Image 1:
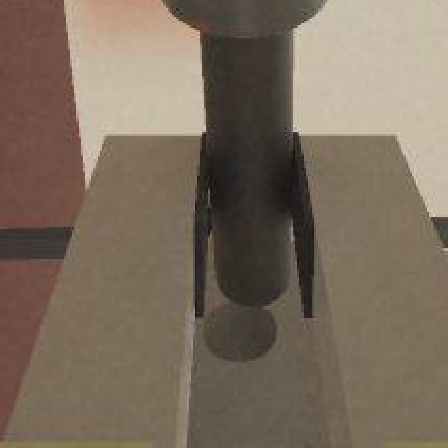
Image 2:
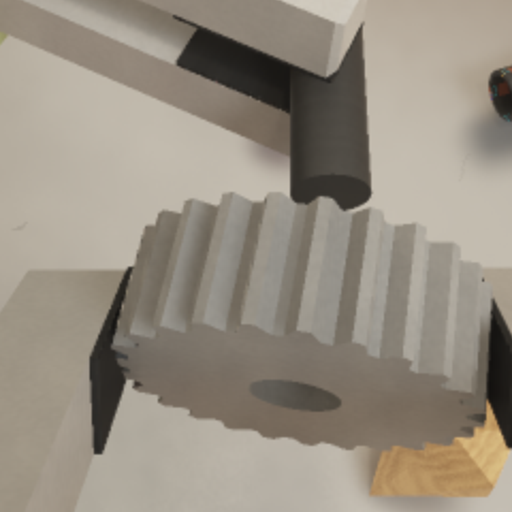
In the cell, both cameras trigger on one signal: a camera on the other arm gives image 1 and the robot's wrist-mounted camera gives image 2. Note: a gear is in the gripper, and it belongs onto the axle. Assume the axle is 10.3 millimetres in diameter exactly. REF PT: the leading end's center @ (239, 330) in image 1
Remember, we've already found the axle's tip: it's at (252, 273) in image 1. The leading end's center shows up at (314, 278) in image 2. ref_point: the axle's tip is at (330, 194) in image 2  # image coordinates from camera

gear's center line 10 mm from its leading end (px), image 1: (240, 378)
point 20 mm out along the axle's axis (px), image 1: (255, 353)
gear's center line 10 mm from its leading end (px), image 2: (300, 358)
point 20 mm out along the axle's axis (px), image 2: (335, 350)
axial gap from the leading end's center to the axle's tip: 10.4 mm
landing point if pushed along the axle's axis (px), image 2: (313, 201)
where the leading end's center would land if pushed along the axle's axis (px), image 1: (238, 286)
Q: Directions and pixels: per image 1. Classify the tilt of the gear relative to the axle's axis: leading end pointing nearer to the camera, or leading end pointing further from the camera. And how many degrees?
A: further, 10°
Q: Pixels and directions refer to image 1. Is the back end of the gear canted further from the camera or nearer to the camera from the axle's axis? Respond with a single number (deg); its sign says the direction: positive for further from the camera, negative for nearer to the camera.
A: -10
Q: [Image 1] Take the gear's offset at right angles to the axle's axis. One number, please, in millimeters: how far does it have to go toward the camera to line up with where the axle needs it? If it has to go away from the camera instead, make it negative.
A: -2.0 mm
